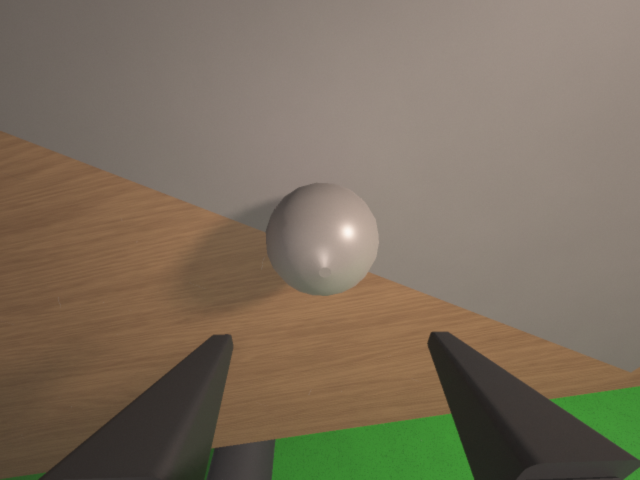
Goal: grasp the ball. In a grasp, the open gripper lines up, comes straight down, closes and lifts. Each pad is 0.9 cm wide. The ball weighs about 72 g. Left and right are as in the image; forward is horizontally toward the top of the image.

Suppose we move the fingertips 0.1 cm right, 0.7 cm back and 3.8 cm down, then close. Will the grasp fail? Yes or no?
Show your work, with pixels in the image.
Open fingertips: [252, 293] and [401, 292]
Their height above the table: 4.6 cm
Way in: clear.
The fingers overlap it by 0.7 cm from their tips.
They meet a corner or a slope.
That's too steep for friction to hold.
Answer: Yes

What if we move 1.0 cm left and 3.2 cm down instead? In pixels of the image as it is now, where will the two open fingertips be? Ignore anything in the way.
[227, 289] and [385, 289]

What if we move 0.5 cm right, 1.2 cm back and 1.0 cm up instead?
[244, 381] and [444, 377]
